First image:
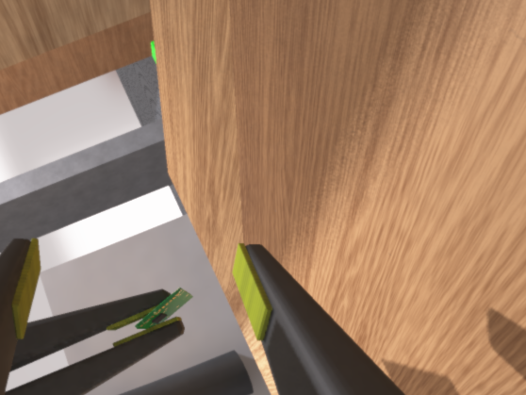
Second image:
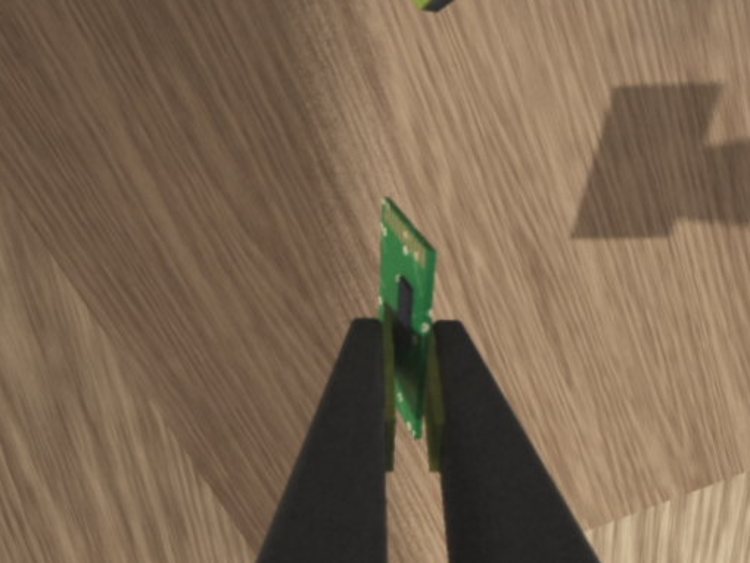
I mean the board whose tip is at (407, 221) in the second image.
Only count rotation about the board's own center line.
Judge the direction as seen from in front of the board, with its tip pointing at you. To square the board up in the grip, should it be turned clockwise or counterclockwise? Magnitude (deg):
Clockwise, 17.5°

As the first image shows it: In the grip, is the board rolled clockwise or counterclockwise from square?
Counterclockwise
